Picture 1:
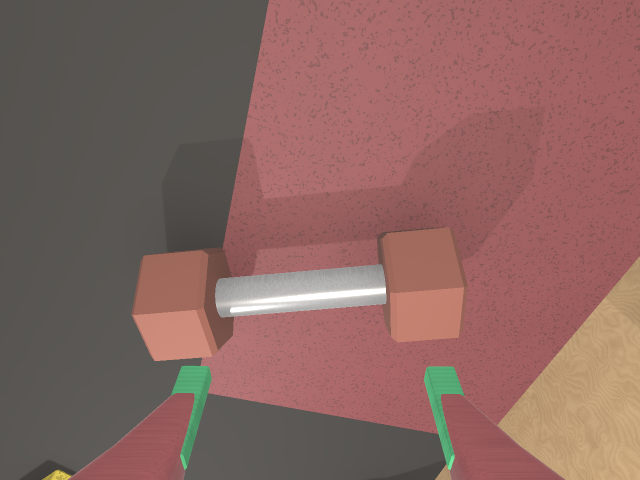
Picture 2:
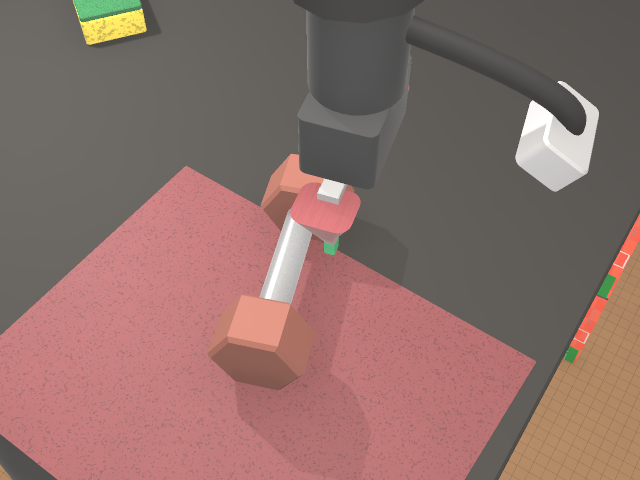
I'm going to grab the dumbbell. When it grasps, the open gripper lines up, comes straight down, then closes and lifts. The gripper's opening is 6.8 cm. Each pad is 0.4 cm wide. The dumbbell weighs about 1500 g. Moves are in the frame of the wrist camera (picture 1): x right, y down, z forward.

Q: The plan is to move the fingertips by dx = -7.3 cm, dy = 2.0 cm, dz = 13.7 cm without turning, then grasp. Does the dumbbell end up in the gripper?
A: No.

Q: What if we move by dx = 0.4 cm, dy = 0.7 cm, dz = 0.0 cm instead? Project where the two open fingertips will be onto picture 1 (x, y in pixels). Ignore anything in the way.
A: [223, 395] and [436, 395]

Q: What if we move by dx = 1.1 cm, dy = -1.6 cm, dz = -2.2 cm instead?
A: [229, 338] and [488, 339]
